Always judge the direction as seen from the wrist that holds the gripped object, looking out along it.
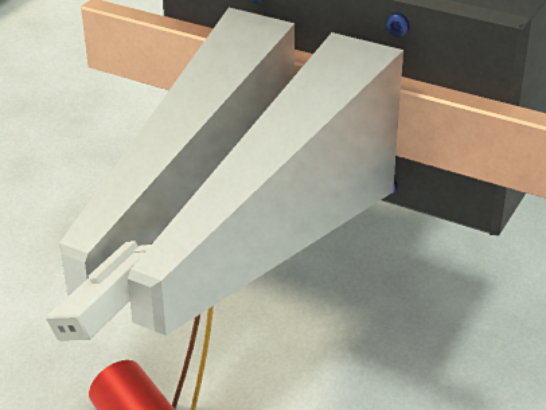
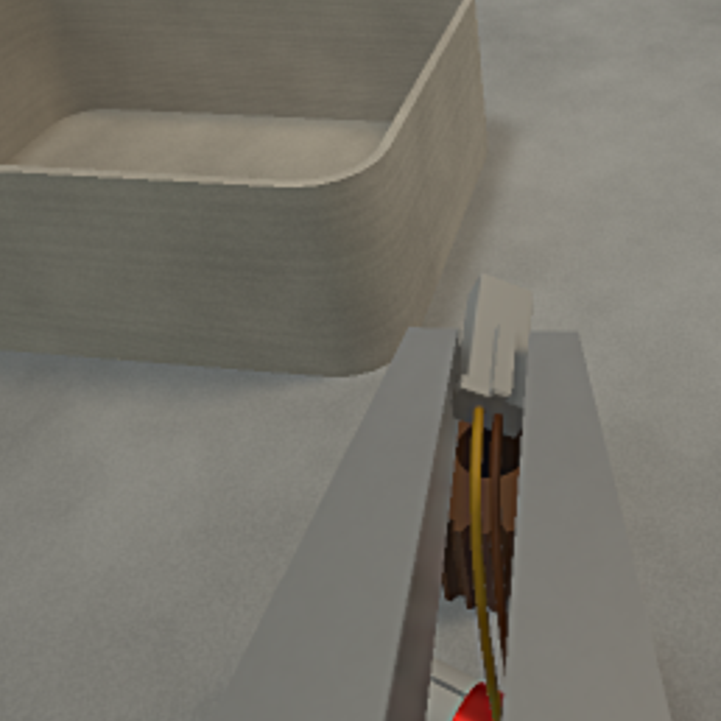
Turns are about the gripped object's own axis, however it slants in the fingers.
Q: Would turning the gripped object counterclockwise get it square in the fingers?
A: Yes
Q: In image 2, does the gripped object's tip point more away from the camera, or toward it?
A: Away
